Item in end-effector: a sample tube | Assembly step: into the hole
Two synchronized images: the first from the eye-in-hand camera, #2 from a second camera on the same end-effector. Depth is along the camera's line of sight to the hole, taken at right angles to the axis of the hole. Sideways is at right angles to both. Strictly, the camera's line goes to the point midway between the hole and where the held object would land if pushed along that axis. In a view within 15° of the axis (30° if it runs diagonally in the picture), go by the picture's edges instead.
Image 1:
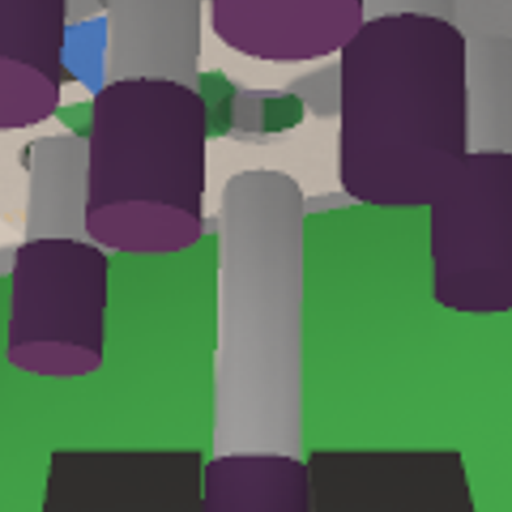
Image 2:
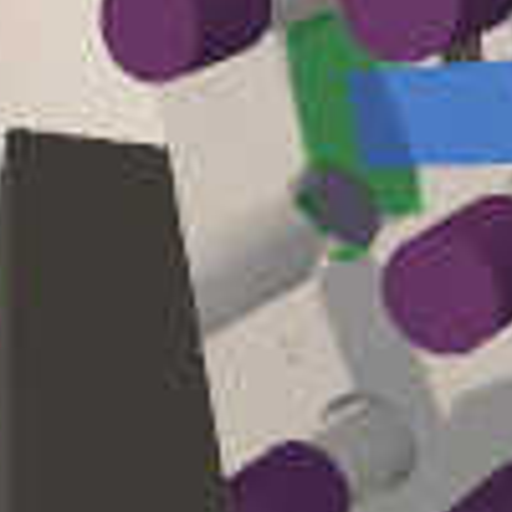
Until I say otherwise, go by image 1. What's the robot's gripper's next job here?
It's lined up and straight, so slide it straight in.
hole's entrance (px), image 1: (261, 117)
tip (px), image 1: (261, 187)
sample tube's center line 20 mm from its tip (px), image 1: (258, 375)
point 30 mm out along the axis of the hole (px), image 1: (254, 396)
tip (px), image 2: (285, 241)
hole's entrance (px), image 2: (331, 217)
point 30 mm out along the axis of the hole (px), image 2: (146, 317)
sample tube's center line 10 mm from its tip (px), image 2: (224, 274)
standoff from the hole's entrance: 7.8 mm
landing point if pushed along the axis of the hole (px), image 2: (328, 217)
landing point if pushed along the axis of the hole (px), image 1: (263, 118)
